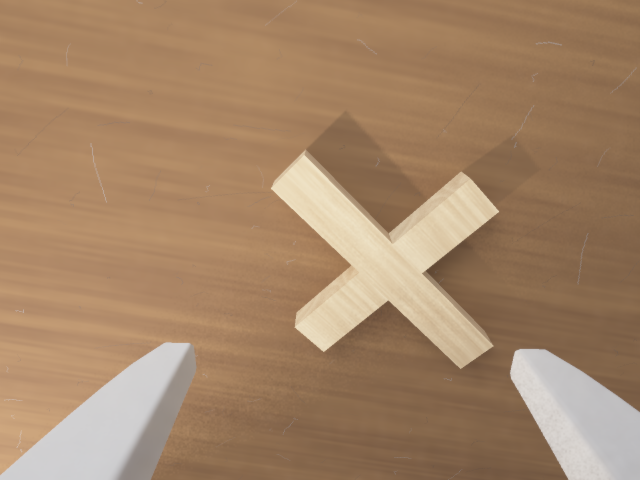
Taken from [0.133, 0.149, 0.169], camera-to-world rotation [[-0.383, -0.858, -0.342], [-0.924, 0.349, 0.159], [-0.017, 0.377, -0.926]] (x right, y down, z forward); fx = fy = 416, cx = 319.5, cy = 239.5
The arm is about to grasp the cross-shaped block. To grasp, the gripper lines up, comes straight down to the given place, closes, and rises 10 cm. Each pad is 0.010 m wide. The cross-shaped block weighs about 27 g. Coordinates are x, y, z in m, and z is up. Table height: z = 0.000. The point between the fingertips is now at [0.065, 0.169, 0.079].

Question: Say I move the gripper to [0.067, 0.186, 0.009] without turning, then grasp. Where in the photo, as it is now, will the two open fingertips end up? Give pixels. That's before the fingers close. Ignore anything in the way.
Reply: [205, 260] and [402, 263]

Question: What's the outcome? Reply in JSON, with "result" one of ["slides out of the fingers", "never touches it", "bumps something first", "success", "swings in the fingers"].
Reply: {"result": "bumps something first"}

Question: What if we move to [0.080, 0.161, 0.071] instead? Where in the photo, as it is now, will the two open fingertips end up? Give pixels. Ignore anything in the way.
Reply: [201, 285] and [516, 290]

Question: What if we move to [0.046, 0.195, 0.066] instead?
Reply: [163, 398] and [426, 403]

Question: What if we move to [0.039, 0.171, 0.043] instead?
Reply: [252, 347] and [481, 351]

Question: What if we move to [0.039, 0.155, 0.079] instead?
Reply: [283, 411] and [583, 417]

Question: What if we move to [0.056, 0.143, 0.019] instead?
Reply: [308, 256] and [522, 259]

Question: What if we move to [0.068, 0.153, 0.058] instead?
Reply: [258, 289] and [536, 293]

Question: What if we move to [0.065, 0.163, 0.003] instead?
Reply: [259, 240] and [454, 243]
